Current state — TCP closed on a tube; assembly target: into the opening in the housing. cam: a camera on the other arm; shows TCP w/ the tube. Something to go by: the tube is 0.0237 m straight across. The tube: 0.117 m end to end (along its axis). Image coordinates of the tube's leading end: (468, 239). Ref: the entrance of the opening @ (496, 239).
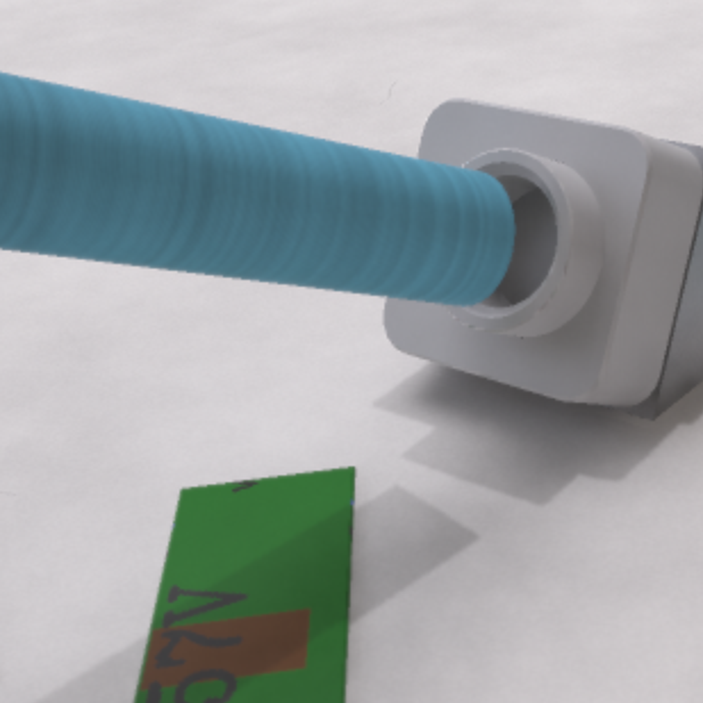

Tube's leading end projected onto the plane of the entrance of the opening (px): (498, 245)

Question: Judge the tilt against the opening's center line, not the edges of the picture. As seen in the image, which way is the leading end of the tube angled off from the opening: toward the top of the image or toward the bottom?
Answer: top

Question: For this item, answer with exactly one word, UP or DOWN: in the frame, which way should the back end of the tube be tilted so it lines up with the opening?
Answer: UP

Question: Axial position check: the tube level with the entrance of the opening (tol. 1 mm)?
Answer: No

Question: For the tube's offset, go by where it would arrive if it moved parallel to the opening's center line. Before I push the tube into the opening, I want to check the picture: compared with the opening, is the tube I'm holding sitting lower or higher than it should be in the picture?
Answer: lower

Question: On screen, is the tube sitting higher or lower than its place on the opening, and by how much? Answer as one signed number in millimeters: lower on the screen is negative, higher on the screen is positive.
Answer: -0.9 mm
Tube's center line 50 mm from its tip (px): (219, 197)
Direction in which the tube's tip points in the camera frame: [0.69, 0.05, 0.72]

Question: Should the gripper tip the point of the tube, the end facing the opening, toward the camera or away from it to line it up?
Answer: Away from it
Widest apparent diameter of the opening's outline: 134 px
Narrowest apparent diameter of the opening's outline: 105 px
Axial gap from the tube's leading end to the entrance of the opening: 8.5 mm
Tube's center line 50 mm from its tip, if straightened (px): (259, 191)
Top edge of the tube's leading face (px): (480, 171)

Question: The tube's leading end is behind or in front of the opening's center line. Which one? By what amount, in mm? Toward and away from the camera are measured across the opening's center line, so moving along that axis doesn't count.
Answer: In front, 0.8 mm
